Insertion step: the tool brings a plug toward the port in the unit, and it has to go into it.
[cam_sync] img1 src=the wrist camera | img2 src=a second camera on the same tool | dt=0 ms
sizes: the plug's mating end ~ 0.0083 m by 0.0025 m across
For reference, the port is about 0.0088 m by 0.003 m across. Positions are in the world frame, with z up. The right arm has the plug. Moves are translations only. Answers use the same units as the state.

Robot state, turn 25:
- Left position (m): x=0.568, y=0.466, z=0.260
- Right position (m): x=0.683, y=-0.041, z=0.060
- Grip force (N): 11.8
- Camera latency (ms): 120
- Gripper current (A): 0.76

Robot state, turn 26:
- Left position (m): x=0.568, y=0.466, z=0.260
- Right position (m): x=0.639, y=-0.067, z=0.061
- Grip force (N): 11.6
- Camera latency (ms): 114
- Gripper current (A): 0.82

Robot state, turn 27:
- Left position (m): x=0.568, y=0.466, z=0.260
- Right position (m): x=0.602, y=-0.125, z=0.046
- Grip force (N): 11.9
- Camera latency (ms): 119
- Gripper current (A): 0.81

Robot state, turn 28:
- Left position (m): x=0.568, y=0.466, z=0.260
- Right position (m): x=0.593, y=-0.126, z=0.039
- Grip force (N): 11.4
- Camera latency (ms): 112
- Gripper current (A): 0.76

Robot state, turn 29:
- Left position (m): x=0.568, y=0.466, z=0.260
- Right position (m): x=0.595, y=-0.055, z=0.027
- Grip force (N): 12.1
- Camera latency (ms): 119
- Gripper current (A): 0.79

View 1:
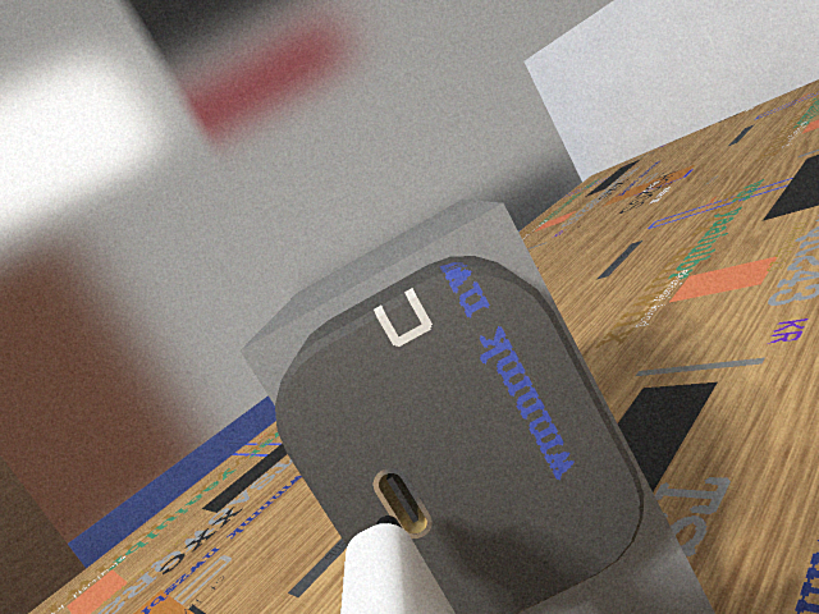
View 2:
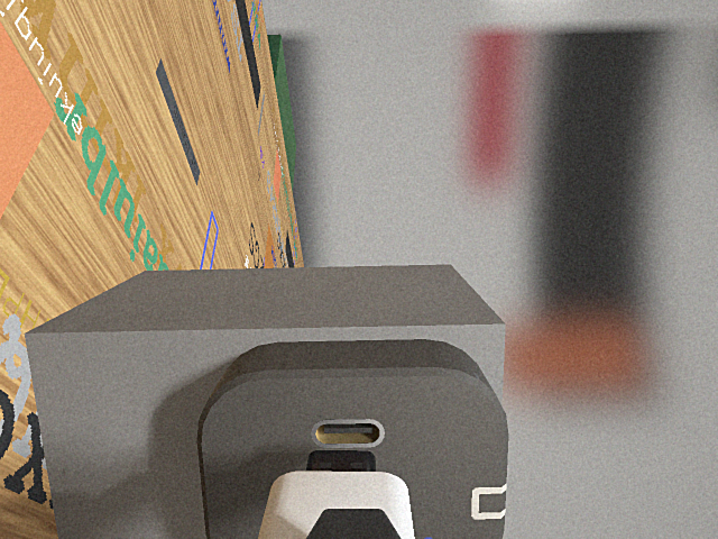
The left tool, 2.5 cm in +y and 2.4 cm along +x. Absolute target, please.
x=0.592, y=0.491, z=0.260
